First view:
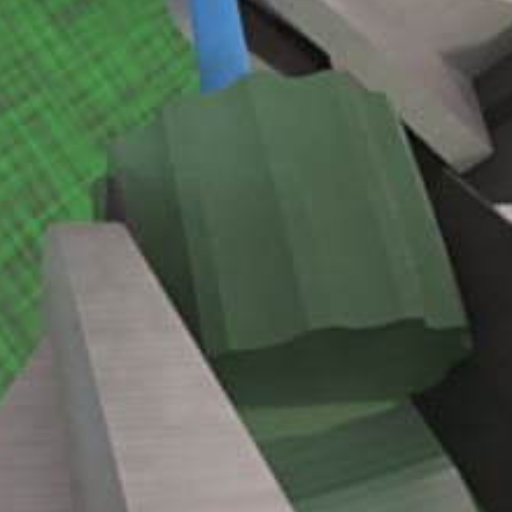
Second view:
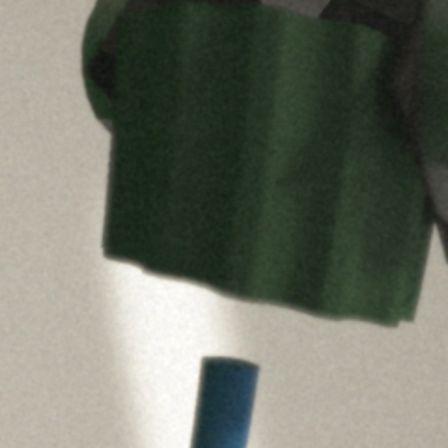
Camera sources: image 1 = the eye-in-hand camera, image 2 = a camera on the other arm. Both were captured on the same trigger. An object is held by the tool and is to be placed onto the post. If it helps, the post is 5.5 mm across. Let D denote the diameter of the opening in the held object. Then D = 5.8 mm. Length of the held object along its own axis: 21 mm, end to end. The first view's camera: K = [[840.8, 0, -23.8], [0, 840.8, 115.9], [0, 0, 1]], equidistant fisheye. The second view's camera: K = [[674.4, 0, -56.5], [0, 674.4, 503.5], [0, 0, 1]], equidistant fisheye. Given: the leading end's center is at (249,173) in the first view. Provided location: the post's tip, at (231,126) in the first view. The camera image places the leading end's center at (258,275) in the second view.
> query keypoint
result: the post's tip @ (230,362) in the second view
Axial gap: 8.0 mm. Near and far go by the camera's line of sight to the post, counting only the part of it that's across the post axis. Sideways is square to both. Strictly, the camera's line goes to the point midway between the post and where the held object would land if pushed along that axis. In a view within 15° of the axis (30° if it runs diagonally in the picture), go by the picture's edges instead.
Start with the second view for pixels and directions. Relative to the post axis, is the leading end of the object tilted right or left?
left

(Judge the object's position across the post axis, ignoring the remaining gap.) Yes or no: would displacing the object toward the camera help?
Yes

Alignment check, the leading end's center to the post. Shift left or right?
left

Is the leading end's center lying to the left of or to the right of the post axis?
right

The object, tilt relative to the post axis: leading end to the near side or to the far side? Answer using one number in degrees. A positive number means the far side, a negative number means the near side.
5

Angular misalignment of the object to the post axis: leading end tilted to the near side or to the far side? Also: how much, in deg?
5 degrees to the far side
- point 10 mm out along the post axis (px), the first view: (243,210)
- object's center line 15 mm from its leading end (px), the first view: (283,324)
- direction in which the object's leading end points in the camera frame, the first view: [-0.03, -0.79, 0.61]
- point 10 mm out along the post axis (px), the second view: (241,252)
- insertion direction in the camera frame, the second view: [-0.01, 0.91, 0.42]
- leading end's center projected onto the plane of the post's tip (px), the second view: (248,360)
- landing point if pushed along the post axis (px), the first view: (239,106)

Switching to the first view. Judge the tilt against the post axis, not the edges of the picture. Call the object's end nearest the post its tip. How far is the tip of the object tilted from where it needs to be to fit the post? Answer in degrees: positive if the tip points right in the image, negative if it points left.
-5°

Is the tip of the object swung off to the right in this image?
No.
